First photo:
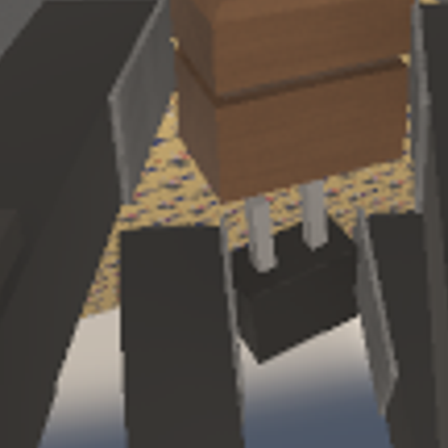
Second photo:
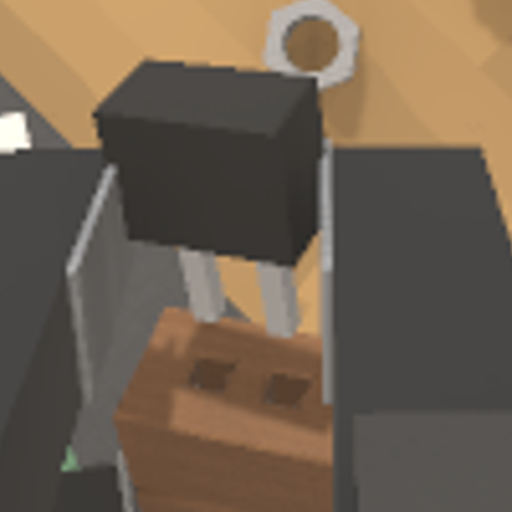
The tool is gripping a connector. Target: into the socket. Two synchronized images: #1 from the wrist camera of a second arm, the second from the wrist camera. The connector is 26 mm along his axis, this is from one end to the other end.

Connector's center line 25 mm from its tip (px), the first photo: [295, 316]
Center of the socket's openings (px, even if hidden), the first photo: [289, 150]
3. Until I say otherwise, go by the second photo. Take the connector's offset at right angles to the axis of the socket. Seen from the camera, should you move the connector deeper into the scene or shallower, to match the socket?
Shallower
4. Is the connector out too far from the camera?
Yes
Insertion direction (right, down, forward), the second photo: [0.05, 0.68, 0.73]
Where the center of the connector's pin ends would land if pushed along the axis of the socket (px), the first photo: [283, 142]
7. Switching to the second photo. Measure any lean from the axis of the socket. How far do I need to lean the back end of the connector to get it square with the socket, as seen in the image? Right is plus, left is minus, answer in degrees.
2.9°
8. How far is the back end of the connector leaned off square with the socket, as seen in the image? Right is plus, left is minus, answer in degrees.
-2.9°
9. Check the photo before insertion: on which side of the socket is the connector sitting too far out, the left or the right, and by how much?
The right, 0.8 mm
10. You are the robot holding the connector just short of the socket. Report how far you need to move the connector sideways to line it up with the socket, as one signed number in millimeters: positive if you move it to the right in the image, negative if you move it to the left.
-0.8 mm
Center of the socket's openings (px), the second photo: [246, 379]
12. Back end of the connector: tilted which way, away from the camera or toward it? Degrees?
Away from the camera, 7.4°
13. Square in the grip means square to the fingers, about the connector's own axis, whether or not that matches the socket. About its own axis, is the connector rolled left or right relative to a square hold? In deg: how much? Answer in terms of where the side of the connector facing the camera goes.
Left, 21.9°
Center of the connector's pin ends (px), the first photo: [283, 187]
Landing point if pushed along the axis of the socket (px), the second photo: [252, 364]
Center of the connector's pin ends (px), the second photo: [247, 320]
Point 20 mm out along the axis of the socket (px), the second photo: [228, 237]
